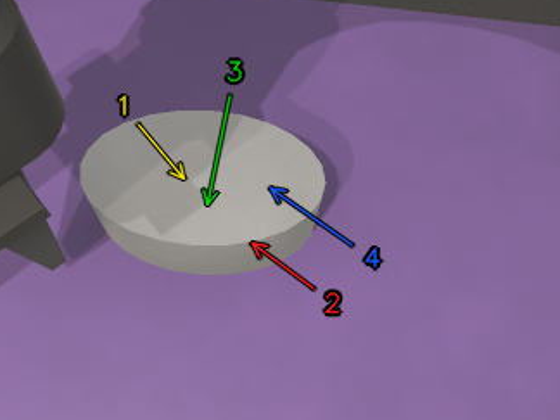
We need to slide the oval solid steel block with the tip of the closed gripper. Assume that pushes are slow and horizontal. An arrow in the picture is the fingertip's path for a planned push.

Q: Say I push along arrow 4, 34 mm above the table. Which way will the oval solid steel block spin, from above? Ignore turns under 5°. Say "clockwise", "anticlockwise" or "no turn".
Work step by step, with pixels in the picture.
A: The push goes from (352, 245) to (271, 188).
In the picture, it goes mostly left.
The center of mass is at (204, 193). Projected to the push's height, it's at (202, 179).
The push's line passes above the center of mass.
Pushing left, above the center of mass, turns it counterclockwise.
Answer: anticlockwise
